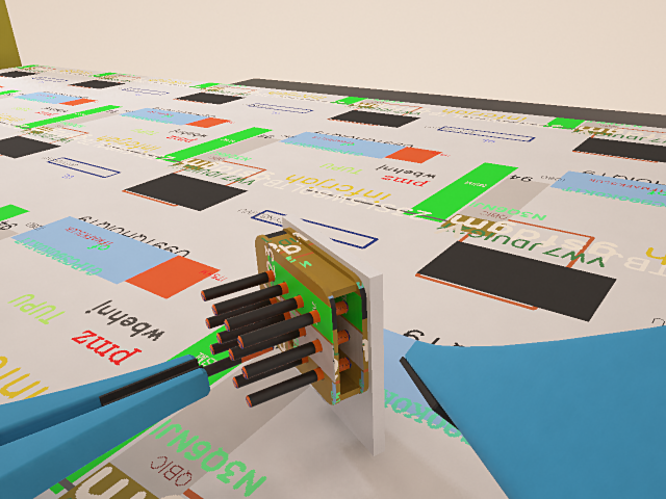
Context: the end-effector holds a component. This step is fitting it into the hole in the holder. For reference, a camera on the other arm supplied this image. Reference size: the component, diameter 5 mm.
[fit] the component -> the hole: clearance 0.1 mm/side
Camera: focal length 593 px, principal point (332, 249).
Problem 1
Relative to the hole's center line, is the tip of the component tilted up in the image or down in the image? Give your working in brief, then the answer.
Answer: Tip at (272, 344)
30 mm back along its center line: (211, 369)
If it were straight, that would be at (209, 366)
The difference has a component of 3.2 px down in the image
At about 2.31 px/mm, that's 3.2 / 2.31 = 1.4 mm
Its rear end leans asin(1.4 / 30) = 3° that way, so its tip points up in the image
So: up

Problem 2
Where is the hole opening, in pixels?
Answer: (290, 341)

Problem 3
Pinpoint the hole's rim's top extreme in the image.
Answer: (288, 336)

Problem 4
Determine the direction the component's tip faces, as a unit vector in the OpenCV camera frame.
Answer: [0.84, -0.29, 0.46]

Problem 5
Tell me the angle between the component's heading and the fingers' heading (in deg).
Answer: 0

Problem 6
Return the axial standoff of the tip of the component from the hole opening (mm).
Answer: 7.3

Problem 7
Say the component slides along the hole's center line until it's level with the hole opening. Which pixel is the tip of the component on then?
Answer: (286, 339)

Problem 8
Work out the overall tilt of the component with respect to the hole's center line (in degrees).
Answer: 3
